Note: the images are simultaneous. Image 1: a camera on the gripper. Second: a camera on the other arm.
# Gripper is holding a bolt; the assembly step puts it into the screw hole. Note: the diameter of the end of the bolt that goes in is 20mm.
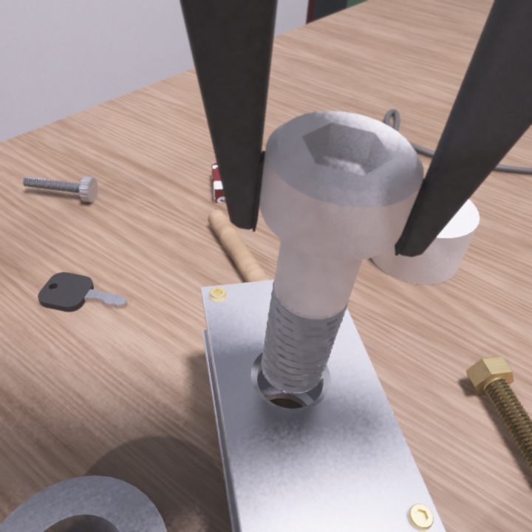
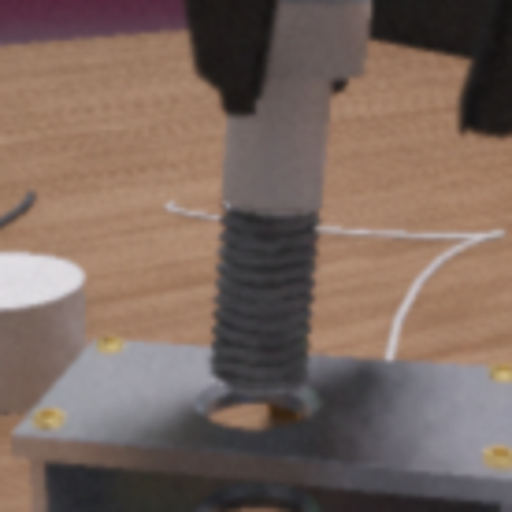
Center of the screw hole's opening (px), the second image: (257,401)
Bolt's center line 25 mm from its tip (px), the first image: (304,316)
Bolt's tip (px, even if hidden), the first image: (292,366)

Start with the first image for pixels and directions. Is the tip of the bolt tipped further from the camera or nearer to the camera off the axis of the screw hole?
Further

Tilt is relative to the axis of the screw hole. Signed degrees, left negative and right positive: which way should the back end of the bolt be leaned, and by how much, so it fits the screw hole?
-3°

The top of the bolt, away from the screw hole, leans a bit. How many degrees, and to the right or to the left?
3° to the right
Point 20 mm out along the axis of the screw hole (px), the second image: (257,306)
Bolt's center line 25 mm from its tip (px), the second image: (267,258)
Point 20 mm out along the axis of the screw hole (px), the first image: (297,334)
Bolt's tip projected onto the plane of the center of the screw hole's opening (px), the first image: (290,375)
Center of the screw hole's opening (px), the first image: (290,375)
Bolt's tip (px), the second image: (257,378)
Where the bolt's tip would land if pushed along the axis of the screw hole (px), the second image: (258,401)
